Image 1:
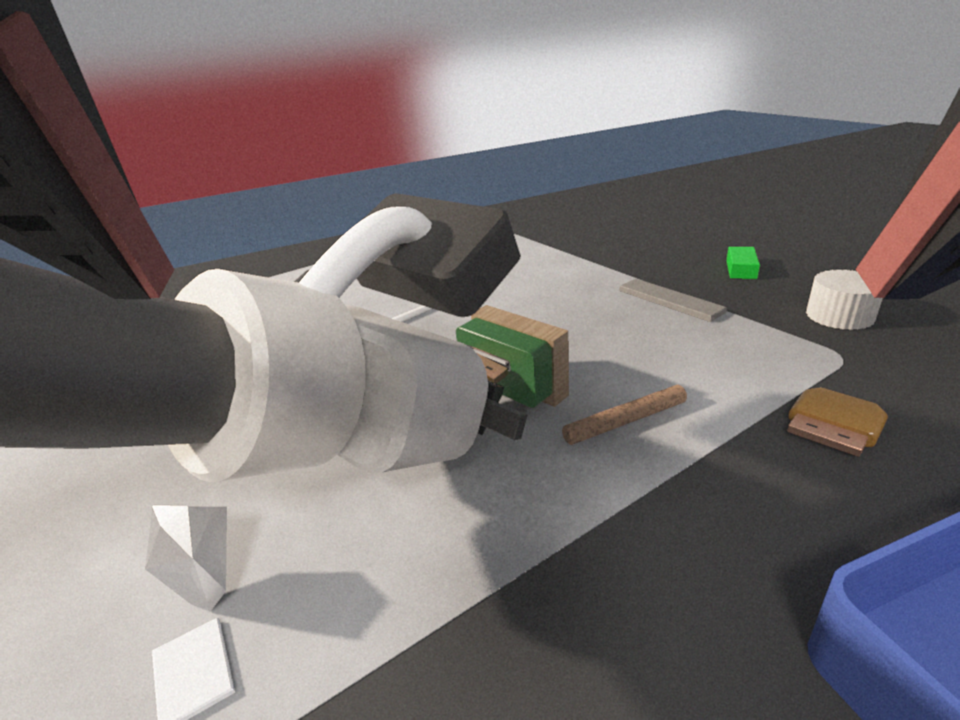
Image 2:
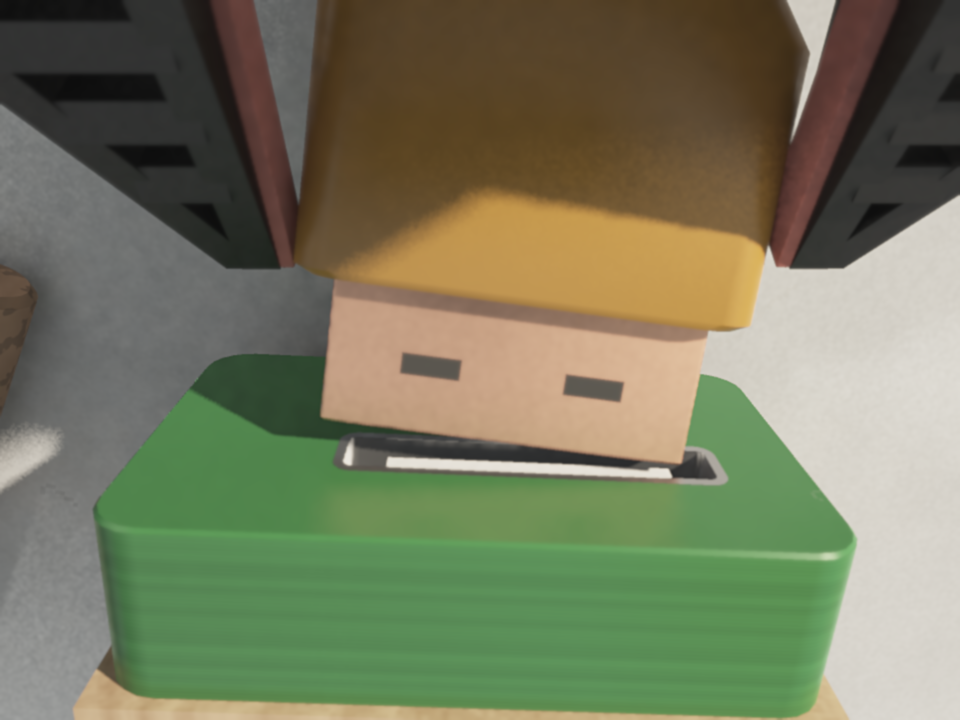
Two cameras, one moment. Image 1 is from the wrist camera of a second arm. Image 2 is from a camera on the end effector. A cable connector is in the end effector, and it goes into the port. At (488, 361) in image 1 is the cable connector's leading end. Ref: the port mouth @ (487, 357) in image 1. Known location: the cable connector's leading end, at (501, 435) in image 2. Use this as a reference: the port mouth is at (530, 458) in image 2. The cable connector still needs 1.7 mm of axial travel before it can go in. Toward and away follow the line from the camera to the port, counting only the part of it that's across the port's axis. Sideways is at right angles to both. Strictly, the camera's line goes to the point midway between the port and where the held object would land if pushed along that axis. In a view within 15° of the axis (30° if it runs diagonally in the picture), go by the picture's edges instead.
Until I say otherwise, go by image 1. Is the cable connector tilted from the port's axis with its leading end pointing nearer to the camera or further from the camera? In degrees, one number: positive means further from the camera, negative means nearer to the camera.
-9

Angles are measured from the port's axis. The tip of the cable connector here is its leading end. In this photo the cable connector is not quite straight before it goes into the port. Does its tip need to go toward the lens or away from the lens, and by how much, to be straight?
Away from the lens, 9°

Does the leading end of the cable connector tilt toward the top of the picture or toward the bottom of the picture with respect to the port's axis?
Up

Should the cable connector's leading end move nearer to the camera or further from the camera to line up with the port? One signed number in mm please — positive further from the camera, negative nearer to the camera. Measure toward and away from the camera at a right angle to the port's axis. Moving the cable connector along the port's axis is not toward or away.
1.4

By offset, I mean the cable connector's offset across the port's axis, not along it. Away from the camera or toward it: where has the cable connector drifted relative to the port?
Toward it

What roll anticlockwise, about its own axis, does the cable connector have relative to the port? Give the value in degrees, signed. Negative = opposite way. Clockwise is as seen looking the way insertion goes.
-1

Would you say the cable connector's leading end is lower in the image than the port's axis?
Yes

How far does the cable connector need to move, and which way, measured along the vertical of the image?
2.1 mm toward the top

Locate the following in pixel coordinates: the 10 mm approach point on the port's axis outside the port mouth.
(474, 365)

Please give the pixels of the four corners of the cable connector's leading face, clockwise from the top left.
(470, 349), (507, 368), (509, 374), (471, 355)

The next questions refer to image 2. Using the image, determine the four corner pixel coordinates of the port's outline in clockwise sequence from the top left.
(351, 437), (702, 451), (719, 480), (342, 465)

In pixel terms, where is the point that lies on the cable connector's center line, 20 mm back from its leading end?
(539, 189)

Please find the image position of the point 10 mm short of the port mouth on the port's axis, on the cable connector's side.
(539, 344)

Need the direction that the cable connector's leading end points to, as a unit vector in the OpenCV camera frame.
[-0.14, 0.97, 0.22]

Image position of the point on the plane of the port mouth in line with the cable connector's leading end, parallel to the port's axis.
(500, 453)

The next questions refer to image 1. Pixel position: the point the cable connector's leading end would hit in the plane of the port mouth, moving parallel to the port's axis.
(491, 360)

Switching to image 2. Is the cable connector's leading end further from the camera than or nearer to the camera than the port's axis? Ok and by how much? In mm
0.5 mm further

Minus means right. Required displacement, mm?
-2.5 mm

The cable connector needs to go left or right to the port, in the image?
Right
